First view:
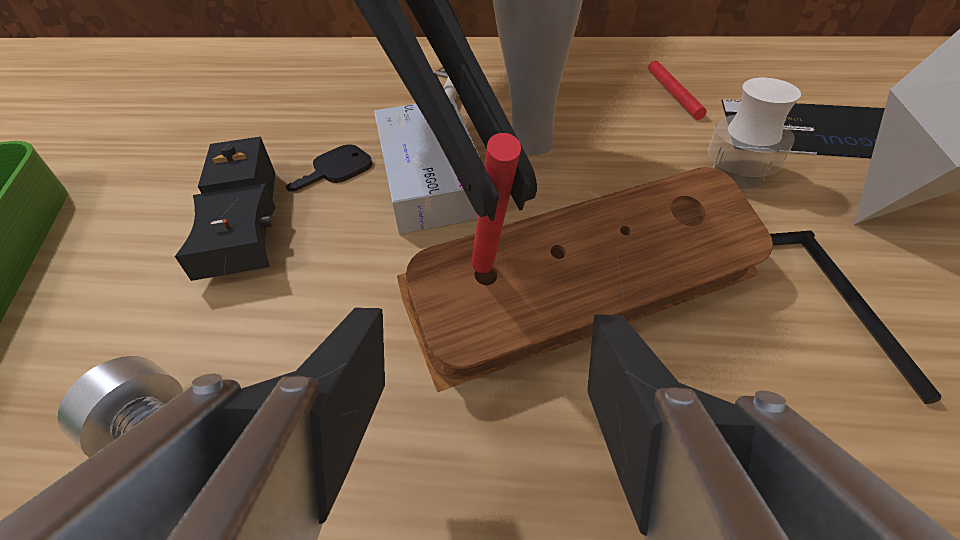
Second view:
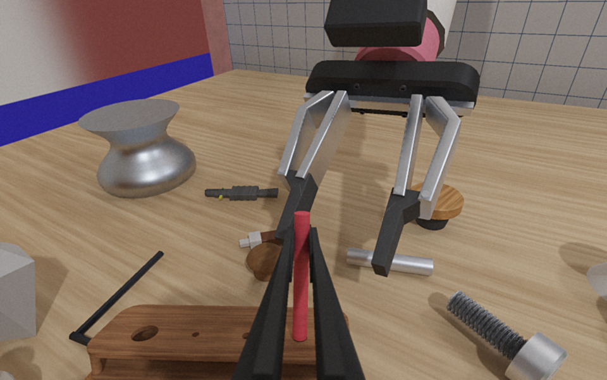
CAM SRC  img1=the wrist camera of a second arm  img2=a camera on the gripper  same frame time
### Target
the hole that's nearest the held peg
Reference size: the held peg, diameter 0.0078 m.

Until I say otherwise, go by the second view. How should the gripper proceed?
Swing the held peg's tail end 2° to the left, pivoting on its leading end. Shift the held peg 0.0035 m further from the camera. Then push it straight in.
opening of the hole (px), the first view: [486, 274]
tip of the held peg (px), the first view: [482, 262]
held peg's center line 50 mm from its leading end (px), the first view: [496, 186]
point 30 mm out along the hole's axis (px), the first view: [496, 233]
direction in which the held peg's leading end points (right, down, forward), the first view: [-0.07, 0.38, 0.92]
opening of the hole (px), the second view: [299, 337]
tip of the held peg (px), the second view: [299, 336]
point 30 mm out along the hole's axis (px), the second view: [298, 286]
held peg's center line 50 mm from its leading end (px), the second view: [301, 246]
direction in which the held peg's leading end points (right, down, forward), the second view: [-0.02, 0.98, 0.18]
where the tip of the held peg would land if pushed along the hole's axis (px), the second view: [299, 341]
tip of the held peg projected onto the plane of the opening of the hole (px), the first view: [481, 266]
